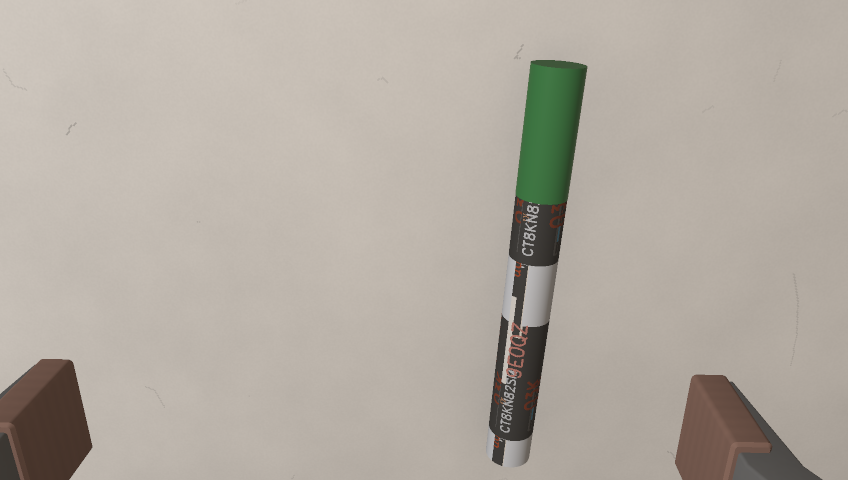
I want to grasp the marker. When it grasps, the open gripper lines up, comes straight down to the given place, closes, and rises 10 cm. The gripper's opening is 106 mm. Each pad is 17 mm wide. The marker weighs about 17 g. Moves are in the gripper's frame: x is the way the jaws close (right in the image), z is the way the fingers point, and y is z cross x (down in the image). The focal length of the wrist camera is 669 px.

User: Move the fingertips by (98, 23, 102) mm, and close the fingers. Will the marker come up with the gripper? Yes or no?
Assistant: No
